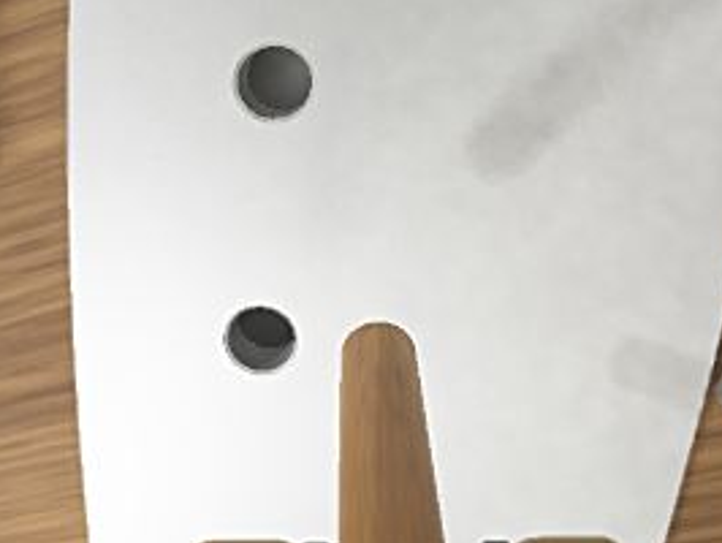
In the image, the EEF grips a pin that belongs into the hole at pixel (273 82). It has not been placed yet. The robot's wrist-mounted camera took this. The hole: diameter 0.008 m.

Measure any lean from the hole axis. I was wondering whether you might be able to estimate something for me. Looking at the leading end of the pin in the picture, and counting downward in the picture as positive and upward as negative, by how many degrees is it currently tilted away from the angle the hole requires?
-2°
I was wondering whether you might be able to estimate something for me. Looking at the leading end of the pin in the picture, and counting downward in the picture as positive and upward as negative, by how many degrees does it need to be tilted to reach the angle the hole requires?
+2°
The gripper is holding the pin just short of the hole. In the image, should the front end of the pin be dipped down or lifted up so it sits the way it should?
down
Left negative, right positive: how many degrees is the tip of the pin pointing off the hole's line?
-3°
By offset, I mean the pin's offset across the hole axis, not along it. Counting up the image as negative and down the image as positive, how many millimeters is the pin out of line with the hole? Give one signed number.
+21.7 mm
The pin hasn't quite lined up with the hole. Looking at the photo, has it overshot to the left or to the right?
It has overshot to the right.
